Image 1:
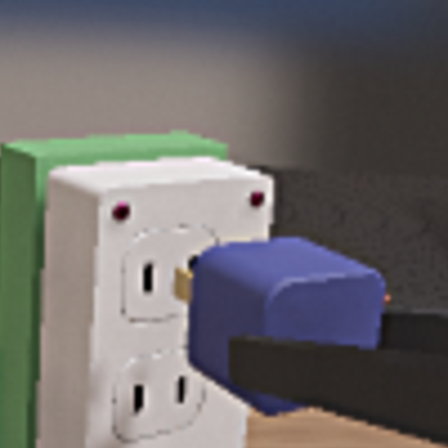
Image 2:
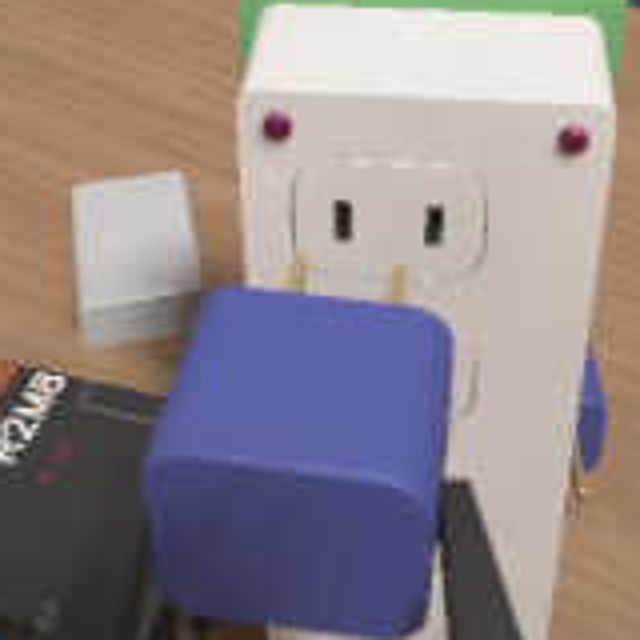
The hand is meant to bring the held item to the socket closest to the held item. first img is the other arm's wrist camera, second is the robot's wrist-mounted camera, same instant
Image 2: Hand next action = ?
Tilt the held item's back end 5° right, pivoting on its tip. Move the held item 4.4 mm right and 4.1 mm away from the camera. Then slide it straight in.
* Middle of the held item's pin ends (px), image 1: (200, 278)
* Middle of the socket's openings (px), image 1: (170, 274)
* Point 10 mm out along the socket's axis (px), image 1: (197, 287)
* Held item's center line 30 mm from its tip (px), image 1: (286, 323)
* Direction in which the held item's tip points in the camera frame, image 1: [-0.43, -0.35, 0.83]
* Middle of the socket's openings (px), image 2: (388, 223)
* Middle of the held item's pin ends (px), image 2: (350, 275)
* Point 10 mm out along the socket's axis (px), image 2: (384, 272)
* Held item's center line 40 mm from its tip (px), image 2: (287, 543)
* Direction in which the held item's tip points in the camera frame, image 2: [0.16, -0.53, 0.83]
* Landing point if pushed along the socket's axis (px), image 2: (358, 197)
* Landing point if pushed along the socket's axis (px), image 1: (157, 258)
